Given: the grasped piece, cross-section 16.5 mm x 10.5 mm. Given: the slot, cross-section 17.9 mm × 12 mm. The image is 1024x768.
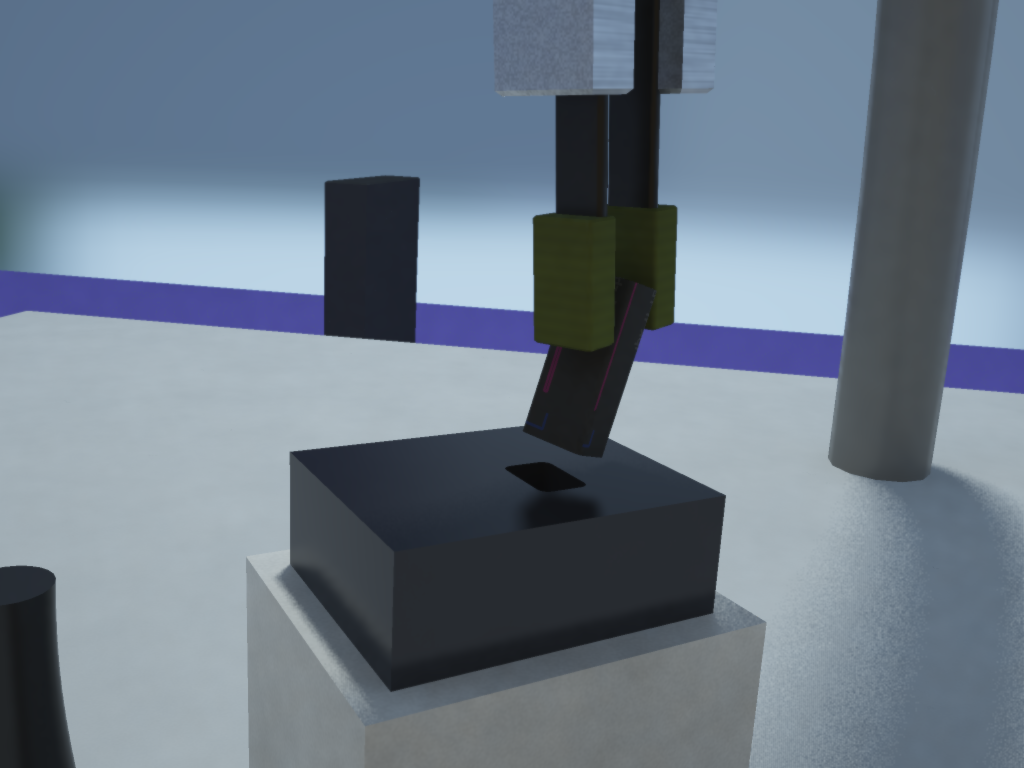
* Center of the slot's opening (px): (544, 476)
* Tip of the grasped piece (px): (562, 444)
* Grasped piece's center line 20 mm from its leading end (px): (590, 357)
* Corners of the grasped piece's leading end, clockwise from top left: (519, 430), (546, 433), (604, 458), (578, 455)
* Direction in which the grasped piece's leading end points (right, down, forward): [-0.30, 0.95, 0.09]
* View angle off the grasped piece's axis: 82°
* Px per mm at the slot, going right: 4.6
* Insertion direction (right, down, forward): [-0.05, 0.97, 0.24]
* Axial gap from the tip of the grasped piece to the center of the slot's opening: 7.3 mm
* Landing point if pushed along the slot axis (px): (560, 475)
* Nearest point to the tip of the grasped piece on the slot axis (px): (546, 444)
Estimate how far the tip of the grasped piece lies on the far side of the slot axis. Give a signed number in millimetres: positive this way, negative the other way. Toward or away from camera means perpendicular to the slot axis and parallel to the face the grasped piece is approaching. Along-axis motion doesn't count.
1.1
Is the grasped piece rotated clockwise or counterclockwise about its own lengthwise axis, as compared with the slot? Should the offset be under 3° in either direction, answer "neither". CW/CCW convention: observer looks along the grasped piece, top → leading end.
Counterclockwise
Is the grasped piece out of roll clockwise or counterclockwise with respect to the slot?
Counterclockwise
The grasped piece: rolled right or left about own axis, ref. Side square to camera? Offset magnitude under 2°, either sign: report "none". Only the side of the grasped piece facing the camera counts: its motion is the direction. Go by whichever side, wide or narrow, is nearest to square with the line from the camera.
Left
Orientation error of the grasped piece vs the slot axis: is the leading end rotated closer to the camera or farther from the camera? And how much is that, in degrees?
9° closer
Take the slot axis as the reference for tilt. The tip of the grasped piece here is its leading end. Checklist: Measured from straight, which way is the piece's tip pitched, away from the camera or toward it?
The tip is pitched 9° toward the camera.
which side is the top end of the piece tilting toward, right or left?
right
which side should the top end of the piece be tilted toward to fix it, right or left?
left
